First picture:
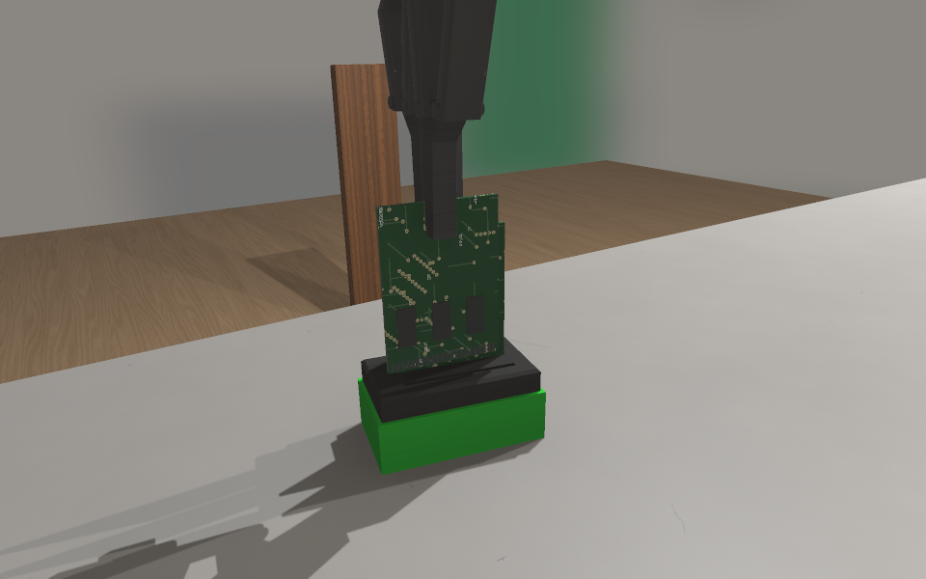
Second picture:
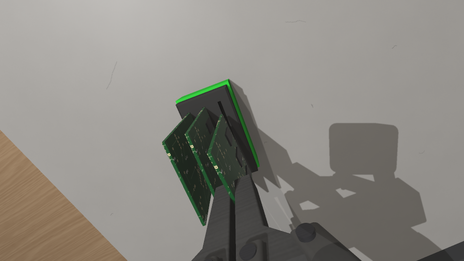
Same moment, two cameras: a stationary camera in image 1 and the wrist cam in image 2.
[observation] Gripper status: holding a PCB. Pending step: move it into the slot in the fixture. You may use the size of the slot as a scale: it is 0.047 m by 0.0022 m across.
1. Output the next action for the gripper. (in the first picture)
Twist the PCB 5° clockwise, as seen from its rear end. Move the PCB 6.1 mm right and 3.3 mm farther from the camera. Then push it straight in.
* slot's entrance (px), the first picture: [460, 374]
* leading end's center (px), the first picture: [444, 361]
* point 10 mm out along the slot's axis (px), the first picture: [460, 351]
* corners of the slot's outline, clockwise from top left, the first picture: [402, 383], [513, 362], [515, 365], [404, 386]
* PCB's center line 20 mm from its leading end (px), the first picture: [443, 313]
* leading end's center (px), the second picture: [236, 145]
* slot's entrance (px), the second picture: [231, 132]
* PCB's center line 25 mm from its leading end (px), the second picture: [236, 161]
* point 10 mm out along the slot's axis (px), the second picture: [231, 137]
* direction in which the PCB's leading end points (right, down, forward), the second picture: [0.03, -0.30, 0.95]
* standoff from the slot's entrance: 7.6 mm
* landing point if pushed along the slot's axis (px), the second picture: [236, 141]
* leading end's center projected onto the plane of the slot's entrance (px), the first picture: [445, 378]
